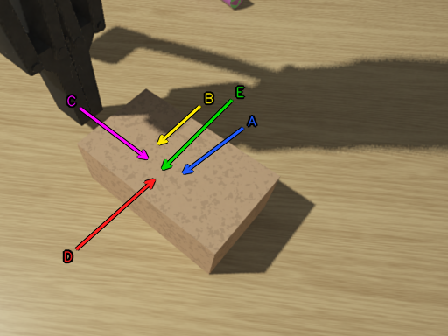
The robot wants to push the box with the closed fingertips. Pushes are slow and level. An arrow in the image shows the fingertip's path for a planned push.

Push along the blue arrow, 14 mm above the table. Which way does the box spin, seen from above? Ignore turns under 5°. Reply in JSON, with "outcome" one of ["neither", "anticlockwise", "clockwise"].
{"outcome": "neither"}
